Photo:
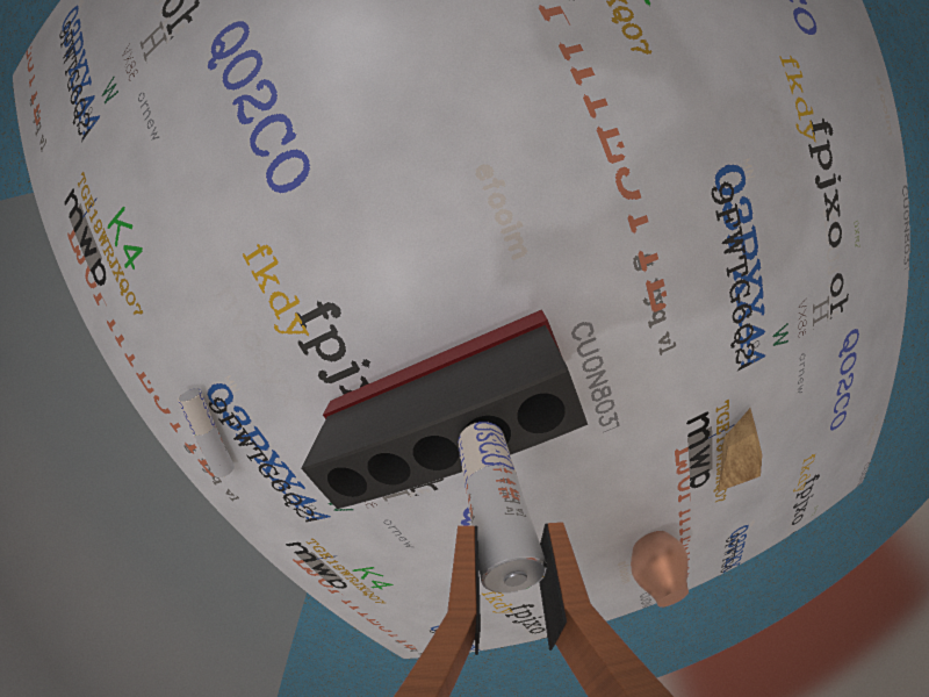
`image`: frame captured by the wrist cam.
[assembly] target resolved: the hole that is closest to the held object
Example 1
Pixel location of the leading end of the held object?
[481, 440]
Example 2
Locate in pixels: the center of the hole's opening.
[487, 435]
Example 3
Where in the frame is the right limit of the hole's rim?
[511, 433]
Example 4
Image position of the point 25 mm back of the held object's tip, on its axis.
[491, 482]
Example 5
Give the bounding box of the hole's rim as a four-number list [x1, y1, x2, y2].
[463, 415, 511, 453]
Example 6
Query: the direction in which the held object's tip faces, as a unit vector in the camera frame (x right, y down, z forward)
[-0.11, -0.38, 0.92]
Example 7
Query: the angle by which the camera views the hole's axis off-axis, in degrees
37.8 degrees
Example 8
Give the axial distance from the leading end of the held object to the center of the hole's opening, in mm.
3.4 mm
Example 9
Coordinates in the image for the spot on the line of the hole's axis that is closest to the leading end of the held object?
[487, 440]
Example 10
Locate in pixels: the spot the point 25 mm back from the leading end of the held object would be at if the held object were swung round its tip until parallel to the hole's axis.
[483, 484]
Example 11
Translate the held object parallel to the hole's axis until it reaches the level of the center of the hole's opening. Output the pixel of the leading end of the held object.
[480, 435]
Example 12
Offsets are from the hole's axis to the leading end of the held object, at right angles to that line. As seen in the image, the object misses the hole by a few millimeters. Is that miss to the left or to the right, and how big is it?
To the left, 2.6 mm
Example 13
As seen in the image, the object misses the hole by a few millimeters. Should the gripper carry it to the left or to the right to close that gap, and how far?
To the right, 2.6 mm
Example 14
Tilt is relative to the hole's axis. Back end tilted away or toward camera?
toward
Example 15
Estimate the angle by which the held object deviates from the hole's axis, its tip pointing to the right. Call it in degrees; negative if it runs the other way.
-6.3
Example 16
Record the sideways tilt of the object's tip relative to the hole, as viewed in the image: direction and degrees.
Left, 6.3°
